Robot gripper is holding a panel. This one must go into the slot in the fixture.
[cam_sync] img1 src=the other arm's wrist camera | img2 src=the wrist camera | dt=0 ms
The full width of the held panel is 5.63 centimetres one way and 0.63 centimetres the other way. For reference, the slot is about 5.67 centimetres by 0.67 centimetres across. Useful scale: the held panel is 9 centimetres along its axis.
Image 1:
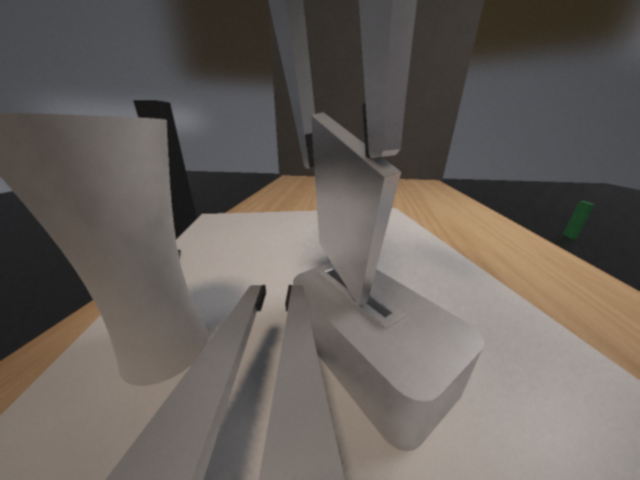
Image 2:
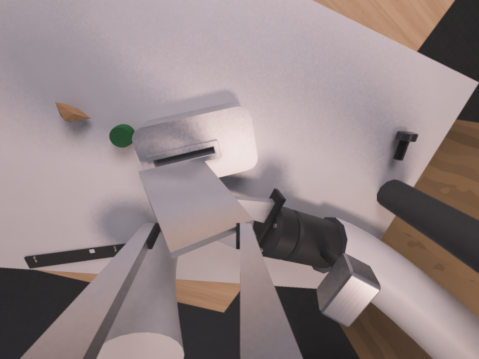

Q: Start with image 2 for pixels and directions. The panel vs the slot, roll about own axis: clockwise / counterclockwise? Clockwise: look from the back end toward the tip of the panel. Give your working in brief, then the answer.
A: Across its tip, its midline runs from (138,174) to (201,160)
Matched to the slot, that would run from (140,179) to (200,155)
So it's rolled about 10° clockwise
So: clockwise
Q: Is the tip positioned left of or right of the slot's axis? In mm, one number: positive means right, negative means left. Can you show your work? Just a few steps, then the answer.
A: Tip at (172,166), slot at (184,157)
Gap along the axis ≈ 10.3 mm
Pushed straight in, it lands at (173,163)
Its miss has a component of 10.5 px left
Scale that way ≈ 1.11 px/mm
Offset = 10.5 / 1.11 = 9.5 mm
So: -9.5
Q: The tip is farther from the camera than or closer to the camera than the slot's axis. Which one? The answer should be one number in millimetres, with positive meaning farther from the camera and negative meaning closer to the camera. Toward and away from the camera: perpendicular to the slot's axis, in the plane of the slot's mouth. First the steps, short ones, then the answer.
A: Image 2: tip at (172,166), slot at (184,157)
Image 1: tip at (340,269), slot at (355,289)
Let g be the gap along the axis, d the offset away from image 2's camera, and s the offset to the right in image 2
s ≈ -9.5 mm
In image 2 it looks 10.0 mm out along the axis: 0.32 g + 0.95 d + 0.07 s = 10.0
In image 1 it looks 11.9 mm out along the axis: 0.8 g - 0.21 d - 0.56 s = 11.9
Solving: g = 10.3 mm, d = 7.8 mm
So: 7.8
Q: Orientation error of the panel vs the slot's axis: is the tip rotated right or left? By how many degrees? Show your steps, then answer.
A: Tip at (172,166)
50 mm back along its center line: (192,200)
If it were straight, that would be at (166,192)
The difference has a component of 27.4 px right
At about 1.43 px/mm, that's 27.4 / 1.43 = 19.2 mm
Its back end leans asin(19.2 / 50) = 23° that way, so its tip points left
So: 23° left
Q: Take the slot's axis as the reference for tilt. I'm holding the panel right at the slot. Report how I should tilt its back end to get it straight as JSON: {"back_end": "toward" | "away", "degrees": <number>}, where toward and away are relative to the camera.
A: {"back_end": "toward", "degrees": 7}
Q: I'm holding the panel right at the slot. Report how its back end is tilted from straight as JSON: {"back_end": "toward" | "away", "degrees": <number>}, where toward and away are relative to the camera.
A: {"back_end": "away", "degrees": 7}
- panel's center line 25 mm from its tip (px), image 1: (342,245)
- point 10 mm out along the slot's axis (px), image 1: (356,276)
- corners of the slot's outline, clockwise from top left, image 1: (325,271), (332,268), (392,312), (385,316)
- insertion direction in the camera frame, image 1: [-0.01, 0.90, 0.43]
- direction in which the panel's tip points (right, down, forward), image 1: [0.04, 0.66, 0.75]
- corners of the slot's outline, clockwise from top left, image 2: (153,160), (213,146), (215,153), (155,167)
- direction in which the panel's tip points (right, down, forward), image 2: [-0.51, -0.53, 0.68]
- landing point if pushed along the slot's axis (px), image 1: (340,282)
